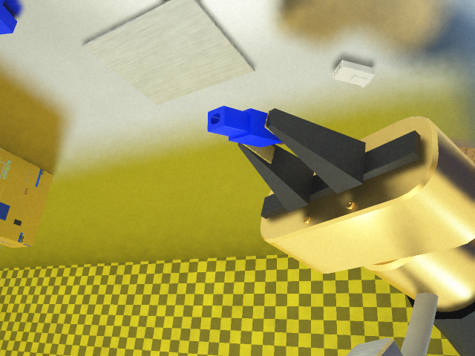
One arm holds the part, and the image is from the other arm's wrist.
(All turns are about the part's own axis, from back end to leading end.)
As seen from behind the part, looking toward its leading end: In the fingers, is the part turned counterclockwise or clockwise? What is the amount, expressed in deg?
13° counterclockwise

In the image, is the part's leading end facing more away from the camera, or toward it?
toward

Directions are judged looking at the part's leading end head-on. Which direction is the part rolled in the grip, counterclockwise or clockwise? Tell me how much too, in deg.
13° clockwise
